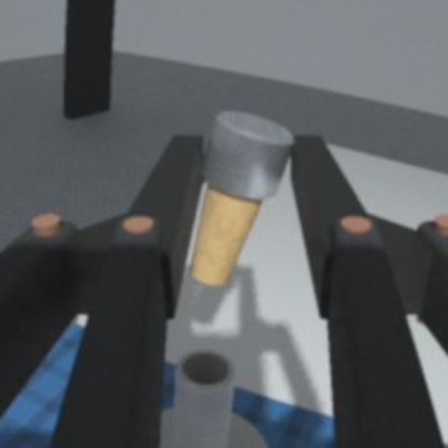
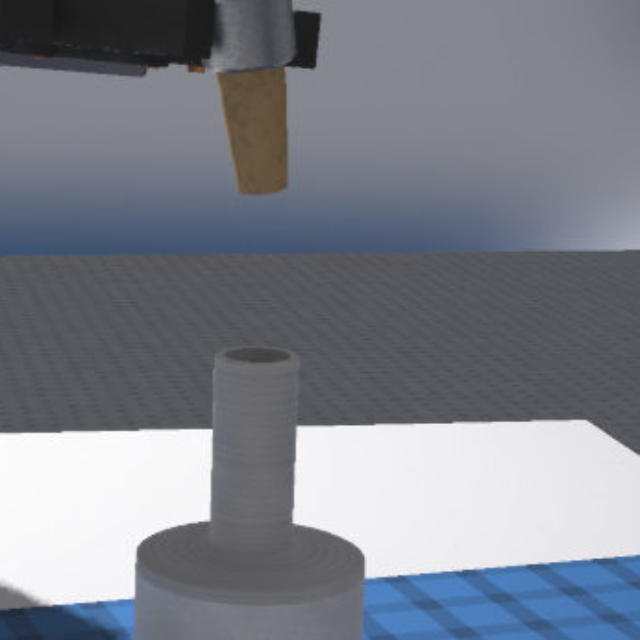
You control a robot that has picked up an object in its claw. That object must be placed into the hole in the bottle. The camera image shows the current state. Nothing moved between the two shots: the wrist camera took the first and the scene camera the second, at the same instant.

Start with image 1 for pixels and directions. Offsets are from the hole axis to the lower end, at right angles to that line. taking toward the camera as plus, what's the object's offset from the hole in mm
+1.2 mm
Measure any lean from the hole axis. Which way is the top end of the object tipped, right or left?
It's tipped right.
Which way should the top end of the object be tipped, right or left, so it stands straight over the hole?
It should be tipped left.
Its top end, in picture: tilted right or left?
right
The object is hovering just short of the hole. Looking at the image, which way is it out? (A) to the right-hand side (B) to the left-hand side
B
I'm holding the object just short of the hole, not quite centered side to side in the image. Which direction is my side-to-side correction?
Rightward.
